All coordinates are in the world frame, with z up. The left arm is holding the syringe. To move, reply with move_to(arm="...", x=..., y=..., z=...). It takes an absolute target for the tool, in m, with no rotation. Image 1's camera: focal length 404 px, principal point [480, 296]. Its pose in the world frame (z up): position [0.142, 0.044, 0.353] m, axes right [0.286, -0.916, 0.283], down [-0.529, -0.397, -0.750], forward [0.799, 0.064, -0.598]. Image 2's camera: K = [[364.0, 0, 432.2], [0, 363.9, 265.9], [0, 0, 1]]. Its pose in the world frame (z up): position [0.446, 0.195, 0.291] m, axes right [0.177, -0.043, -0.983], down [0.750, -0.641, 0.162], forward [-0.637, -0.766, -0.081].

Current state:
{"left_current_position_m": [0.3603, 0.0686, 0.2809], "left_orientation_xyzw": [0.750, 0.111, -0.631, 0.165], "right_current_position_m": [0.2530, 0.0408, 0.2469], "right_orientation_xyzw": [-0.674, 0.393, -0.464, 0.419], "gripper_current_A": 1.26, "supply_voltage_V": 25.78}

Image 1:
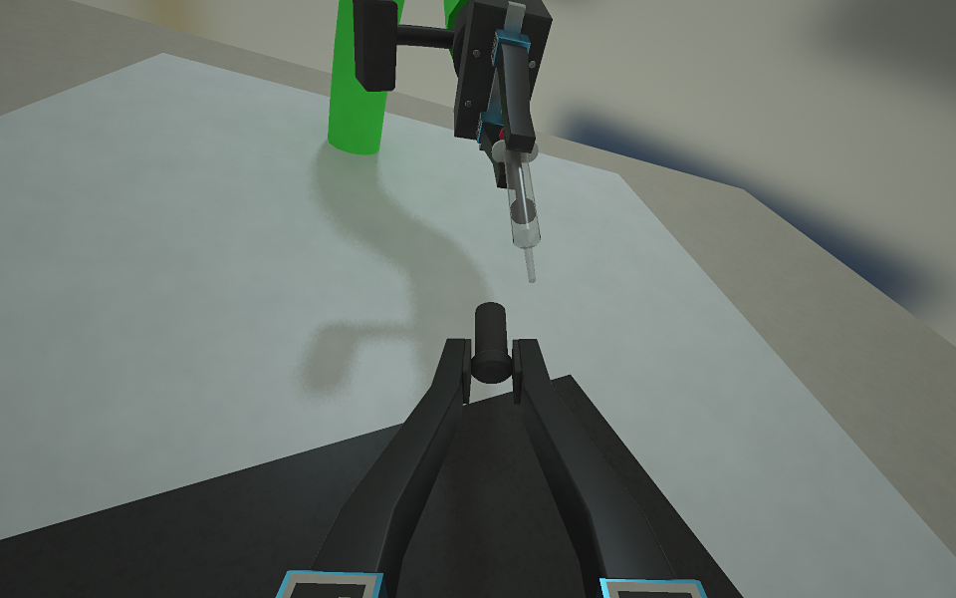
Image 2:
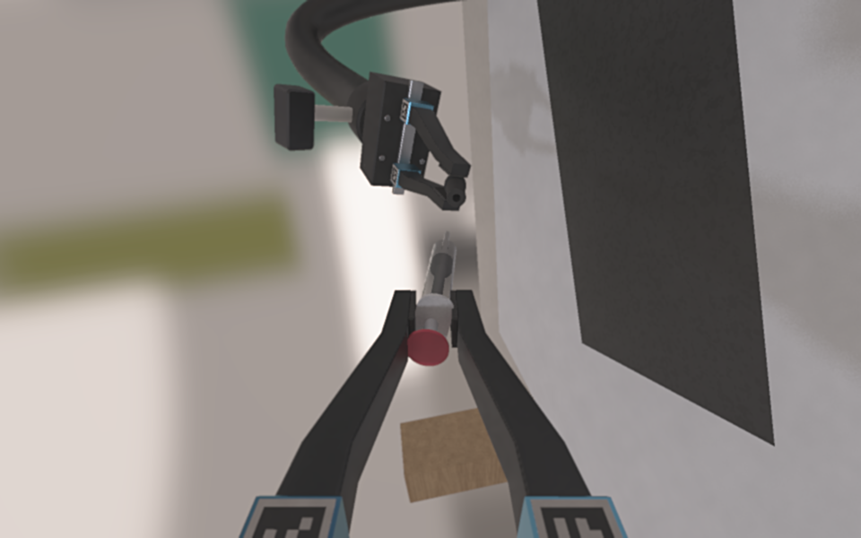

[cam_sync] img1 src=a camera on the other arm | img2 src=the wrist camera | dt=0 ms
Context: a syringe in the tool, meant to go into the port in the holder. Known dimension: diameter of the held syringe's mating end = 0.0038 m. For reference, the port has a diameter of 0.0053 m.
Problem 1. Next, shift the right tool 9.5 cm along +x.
move_to(arm="right", x=0.3480, y=0.0408, z=0.2469)
